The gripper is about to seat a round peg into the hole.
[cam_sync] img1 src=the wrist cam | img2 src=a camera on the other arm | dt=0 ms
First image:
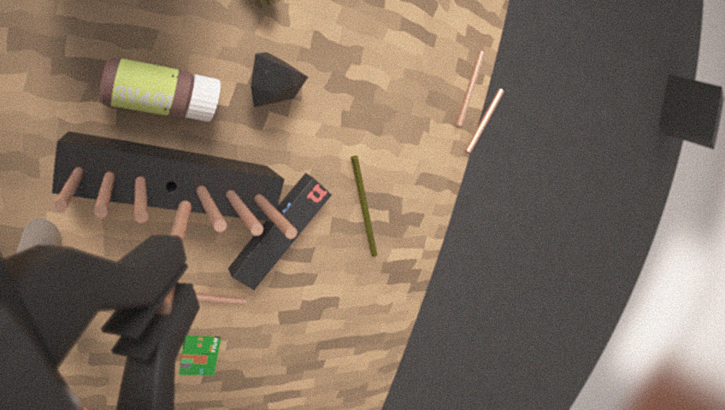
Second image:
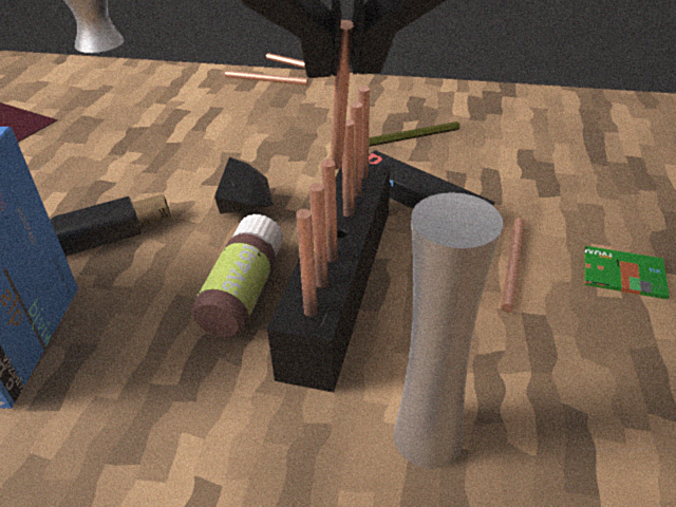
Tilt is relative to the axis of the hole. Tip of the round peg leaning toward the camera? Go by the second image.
No
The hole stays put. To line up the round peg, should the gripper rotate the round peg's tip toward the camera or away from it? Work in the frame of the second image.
Rotate the tip 14.0° toward the camera.
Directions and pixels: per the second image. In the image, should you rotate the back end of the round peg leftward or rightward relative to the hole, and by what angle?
Leftward, 3.9°
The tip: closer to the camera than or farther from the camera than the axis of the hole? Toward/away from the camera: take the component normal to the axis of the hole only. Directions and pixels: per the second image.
Farther
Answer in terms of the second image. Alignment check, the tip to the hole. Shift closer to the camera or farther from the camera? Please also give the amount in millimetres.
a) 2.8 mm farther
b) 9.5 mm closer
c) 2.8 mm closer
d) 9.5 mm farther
c
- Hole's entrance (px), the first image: [171, 186]
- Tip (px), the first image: [185, 206]
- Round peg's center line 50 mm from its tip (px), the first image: [165, 288]
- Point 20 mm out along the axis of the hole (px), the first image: [175, 201]
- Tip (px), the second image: [336, 164]
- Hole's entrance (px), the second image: [340, 234]
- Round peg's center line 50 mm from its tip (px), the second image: [344, 48]
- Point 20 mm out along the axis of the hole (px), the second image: [339, 192]
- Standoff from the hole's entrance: 30.3 mm
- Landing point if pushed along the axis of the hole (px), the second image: [337, 229]
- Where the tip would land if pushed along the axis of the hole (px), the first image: [177, 183]
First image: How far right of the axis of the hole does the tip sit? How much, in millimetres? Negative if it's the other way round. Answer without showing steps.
+3.0
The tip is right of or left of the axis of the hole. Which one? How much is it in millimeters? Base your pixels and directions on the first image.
Right, 3.0 mm
